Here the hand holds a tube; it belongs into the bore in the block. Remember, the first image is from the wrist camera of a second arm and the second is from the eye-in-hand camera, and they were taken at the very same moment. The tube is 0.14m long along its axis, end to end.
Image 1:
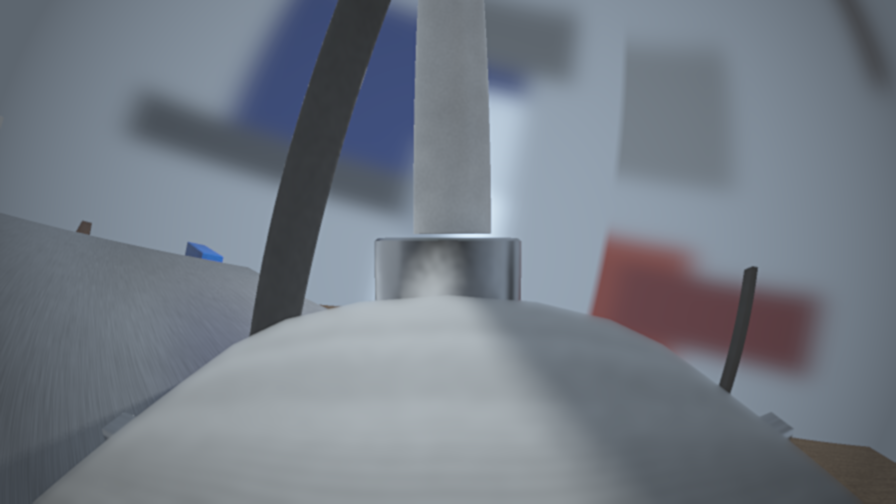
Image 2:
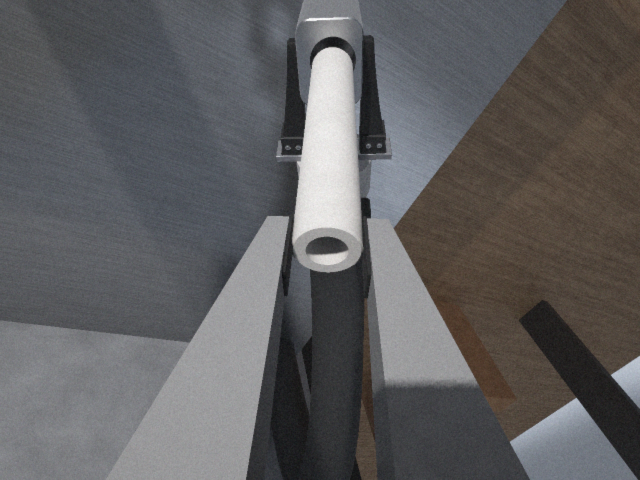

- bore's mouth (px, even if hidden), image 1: x=453, y=240
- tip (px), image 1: x=452, y=233
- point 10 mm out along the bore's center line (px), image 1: x=453, y=208
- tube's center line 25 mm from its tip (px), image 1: x=452, y=152
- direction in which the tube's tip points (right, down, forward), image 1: [0.00, 1.00, 0.05]
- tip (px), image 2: x=332, y=68
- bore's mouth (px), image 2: x=332, y=61
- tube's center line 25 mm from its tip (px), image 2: x=331, y=88
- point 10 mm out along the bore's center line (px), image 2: x=332, y=68
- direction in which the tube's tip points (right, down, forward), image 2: [0.03, -0.73, 0.69]
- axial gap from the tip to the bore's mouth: 2.0 mm
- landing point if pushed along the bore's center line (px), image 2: x=332, y=67
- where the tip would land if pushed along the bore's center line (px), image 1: x=452, y=240
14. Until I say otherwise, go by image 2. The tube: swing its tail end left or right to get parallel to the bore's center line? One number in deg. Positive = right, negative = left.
0
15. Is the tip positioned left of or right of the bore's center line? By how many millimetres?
0.2 mm left
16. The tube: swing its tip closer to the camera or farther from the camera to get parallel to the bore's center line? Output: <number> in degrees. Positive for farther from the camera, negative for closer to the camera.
2
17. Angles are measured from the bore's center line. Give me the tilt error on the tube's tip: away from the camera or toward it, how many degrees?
Toward the camera, 2°
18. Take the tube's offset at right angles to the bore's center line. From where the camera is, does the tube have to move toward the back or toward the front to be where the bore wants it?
front
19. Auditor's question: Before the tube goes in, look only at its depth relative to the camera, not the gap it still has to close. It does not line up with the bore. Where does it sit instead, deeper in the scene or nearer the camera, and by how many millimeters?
Deeper in the scene, 3.3 mm
